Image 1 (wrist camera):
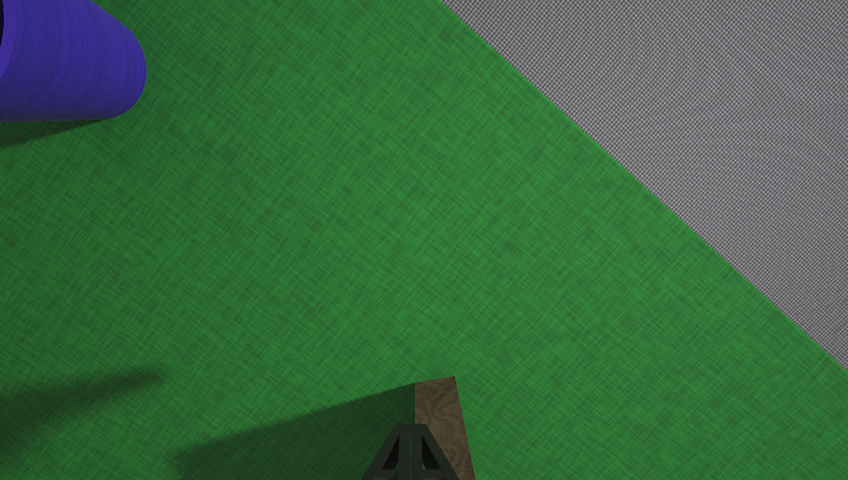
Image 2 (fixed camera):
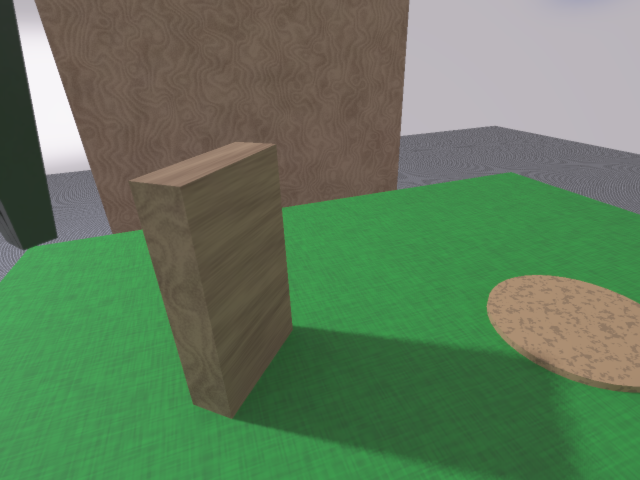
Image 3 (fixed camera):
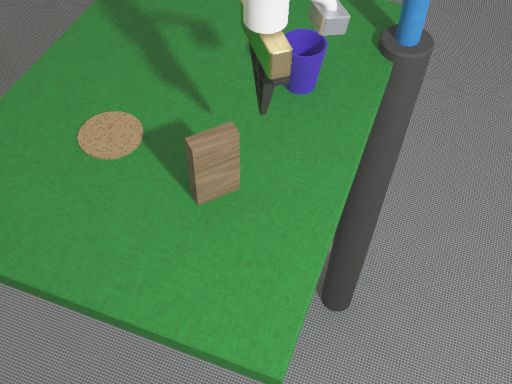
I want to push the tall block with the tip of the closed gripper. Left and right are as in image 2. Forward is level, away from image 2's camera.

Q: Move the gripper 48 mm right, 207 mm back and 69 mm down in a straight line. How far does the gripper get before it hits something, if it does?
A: About 158 mm
